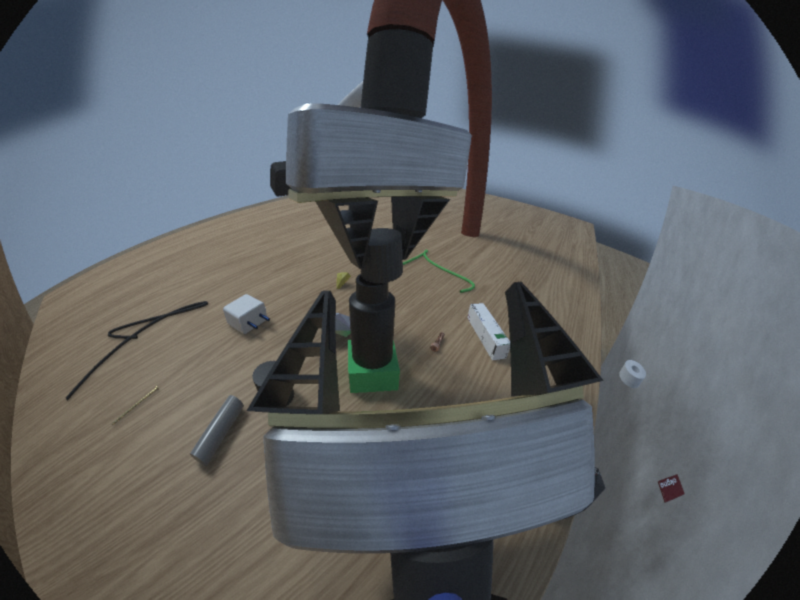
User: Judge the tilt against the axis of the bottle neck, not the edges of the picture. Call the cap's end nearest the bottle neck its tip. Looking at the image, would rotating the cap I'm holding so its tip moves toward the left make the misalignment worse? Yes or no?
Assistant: No

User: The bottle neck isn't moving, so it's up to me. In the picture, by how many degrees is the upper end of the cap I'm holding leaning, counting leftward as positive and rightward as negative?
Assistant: 5°

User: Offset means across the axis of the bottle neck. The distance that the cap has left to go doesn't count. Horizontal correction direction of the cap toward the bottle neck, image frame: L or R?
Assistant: L

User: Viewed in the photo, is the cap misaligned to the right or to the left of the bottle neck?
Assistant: Right

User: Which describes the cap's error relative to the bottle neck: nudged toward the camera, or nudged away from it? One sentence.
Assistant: It's nudged away from the camera.

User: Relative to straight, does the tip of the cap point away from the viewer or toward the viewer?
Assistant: away

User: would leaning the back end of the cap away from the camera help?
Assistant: yes

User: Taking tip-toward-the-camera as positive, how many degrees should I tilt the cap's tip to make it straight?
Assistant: 3 degrees
